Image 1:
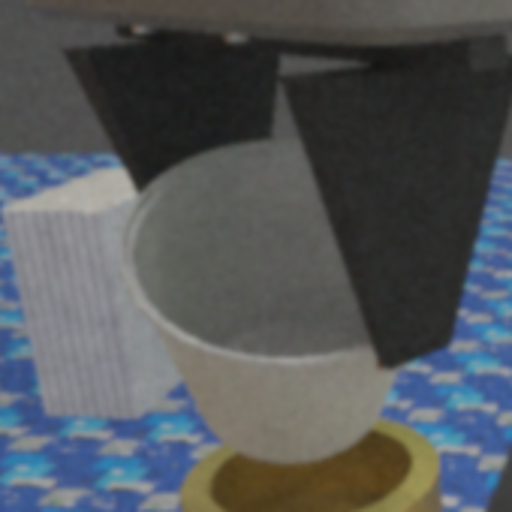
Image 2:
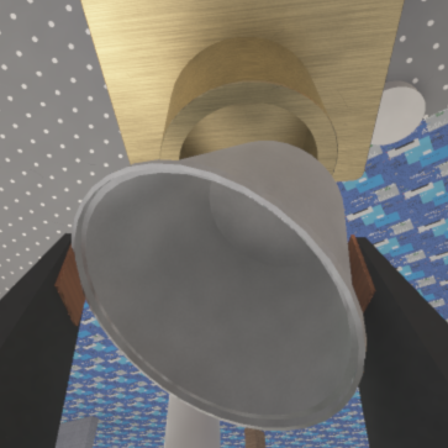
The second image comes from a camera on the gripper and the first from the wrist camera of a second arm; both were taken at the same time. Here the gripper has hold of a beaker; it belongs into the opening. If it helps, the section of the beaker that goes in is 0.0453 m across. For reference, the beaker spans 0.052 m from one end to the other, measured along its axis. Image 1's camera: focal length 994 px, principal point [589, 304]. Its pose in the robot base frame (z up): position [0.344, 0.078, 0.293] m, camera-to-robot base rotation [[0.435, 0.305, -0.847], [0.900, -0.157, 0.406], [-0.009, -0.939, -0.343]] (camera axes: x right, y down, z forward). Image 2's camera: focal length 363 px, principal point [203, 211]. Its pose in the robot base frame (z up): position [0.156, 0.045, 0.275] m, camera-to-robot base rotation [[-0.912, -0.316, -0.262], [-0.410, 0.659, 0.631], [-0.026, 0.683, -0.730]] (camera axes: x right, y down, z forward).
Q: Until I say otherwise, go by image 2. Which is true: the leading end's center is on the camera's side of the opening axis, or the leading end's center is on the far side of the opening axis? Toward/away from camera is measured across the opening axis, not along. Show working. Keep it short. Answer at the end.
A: Image 2: leading end at [270, 208], opening at [247, 166]
Image 1: leading end at [294, 387], opening at [313, 470]
Let g be the gap along the axis, d the offset away from image 2's camera, and s the offset to the right in image 2
s ≈ 5.9 mm
In image 2 it looks 14.3 mm out along the axis: 0.59 g + 0.81 d - 0.03 s = 14.3
In image 1 it looks 21.2 mm out along the axis: 0.88 g + 0.33 d + 0.34 s = 21.2
Solving: g = 20.8 mm, d = 2.7 mm
Final answer: far side
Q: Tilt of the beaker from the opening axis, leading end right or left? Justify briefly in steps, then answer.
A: Leading end at [270, 208]
50 mm back along its center line: [196, 308]
If it were straight, that would be at [294, 360]
The difference has a component of 88.5 px left
At about 4.54 px/mm, that's 88.5 / 4.54 = 19.5 mm
Its back end leans asin(19.5 / 50) = 23° that way, so its leading end points right
Final answer: right
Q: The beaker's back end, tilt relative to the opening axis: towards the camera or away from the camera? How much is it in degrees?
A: 18 deg towards
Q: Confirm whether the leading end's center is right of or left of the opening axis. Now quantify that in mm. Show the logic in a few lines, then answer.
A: Leading end at [270, 208], opening at [247, 166]
Gap along the axis ≈ 20.9 mm
Pushed straight in, it lands at [264, 170]
Its miss has a component of 16.3 px right
Scale that way ≈ 2.78 px/mm
Offset = 16.3 / 2.78 = 5.9 mm
Final answer: 5.9 mm right
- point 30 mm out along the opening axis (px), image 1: [300, 362]
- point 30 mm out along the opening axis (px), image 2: [253, 225]
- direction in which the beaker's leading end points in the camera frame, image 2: [0.46, -0.44, 0.77]
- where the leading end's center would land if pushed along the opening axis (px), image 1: [303, 460]
